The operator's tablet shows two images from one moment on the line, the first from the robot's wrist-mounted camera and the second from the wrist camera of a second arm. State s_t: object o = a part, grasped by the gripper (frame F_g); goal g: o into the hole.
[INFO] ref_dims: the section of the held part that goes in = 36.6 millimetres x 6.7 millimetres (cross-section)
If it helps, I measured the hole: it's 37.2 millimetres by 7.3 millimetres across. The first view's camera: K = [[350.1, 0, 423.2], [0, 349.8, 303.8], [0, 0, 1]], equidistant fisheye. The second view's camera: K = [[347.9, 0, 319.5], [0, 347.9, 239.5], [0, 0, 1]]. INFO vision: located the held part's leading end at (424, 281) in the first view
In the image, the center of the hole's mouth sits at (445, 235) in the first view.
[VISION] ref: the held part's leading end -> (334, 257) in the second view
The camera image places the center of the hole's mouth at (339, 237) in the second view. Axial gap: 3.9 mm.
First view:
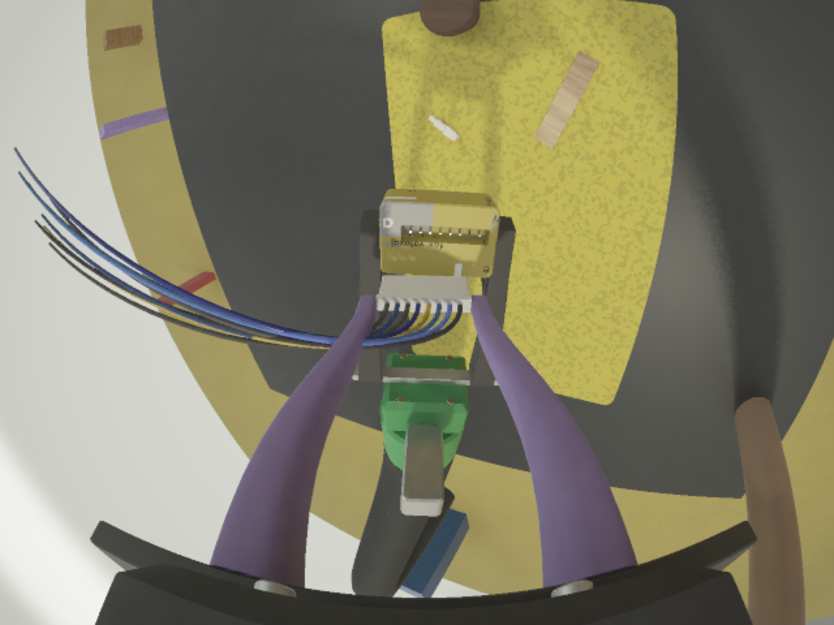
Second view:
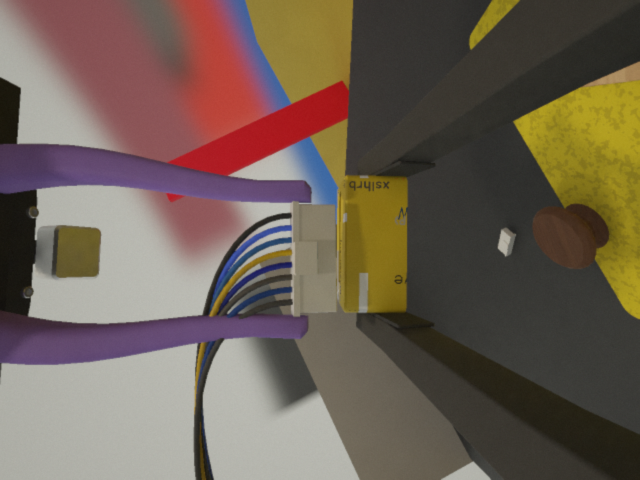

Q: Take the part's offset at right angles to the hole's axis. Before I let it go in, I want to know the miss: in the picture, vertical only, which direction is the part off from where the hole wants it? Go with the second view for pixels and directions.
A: Down
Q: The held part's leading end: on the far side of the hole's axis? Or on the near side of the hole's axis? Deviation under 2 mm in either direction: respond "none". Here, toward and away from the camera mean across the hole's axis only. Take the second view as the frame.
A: Near side
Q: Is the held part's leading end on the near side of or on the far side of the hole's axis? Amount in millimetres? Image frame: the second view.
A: 20 mm to the near side
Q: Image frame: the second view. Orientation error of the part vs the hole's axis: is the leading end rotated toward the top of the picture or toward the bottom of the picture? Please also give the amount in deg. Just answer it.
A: 1° up
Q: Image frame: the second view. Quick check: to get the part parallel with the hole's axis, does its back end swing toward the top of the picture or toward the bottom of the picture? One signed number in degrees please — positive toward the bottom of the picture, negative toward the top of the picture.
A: -1
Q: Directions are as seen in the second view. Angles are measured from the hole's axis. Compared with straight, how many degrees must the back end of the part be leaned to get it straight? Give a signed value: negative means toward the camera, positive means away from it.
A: +10°
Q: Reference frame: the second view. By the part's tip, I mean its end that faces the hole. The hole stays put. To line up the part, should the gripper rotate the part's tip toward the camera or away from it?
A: Rotate the tip 10° toward the camera.
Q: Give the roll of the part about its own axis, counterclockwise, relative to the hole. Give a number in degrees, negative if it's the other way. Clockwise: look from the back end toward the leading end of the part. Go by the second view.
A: 2
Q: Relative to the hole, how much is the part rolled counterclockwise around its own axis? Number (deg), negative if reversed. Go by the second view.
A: 2
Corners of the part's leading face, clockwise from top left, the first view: (382, 274), (467, 276), (466, 288), (383, 286)
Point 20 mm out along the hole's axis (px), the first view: (447, 255)
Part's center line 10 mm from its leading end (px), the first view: (424, 296)
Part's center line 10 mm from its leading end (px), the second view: (305, 258)
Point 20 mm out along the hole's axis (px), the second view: (290, 236)
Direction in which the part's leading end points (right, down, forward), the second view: [0.98, 0.00, 0.22]
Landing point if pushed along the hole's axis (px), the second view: (345, 257)
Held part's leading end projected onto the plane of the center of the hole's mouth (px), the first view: (425, 277)
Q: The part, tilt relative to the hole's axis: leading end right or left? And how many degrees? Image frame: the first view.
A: 2° right
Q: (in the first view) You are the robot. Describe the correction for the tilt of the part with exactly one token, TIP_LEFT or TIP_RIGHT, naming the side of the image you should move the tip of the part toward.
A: TIP_LEFT
